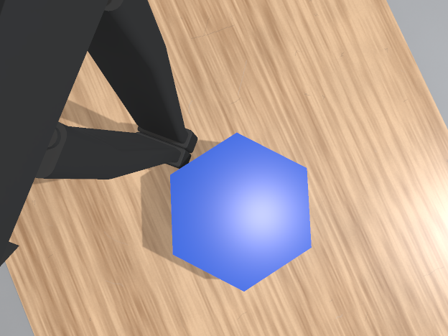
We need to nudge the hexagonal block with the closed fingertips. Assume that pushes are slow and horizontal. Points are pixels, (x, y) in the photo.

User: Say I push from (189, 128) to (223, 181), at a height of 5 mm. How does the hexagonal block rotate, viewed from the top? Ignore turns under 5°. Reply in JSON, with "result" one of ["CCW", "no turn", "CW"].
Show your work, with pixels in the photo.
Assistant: In the photo, it goes mostly down.
The center of mass is at (242, 211).
The push's line passes through the center of mass.
Pushing down, through the center of mass, slides it with almost no turn.
Answer: {"result": "no turn"}
